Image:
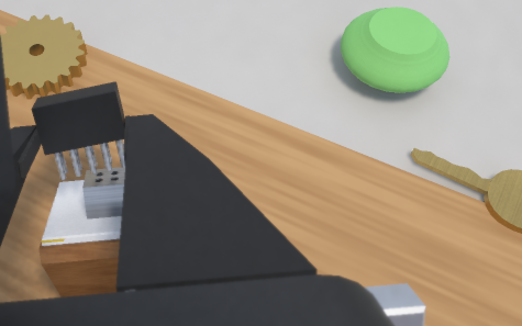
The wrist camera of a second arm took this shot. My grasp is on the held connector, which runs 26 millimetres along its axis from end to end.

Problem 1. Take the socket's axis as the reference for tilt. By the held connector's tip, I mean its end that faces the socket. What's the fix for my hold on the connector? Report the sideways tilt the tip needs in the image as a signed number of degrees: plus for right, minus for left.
-7°
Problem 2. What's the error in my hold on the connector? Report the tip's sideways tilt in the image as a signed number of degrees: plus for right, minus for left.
7°
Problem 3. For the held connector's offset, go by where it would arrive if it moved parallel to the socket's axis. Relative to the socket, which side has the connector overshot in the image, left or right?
Left
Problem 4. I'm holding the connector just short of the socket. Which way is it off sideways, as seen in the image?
Left.
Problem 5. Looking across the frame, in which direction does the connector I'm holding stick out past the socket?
To the left.
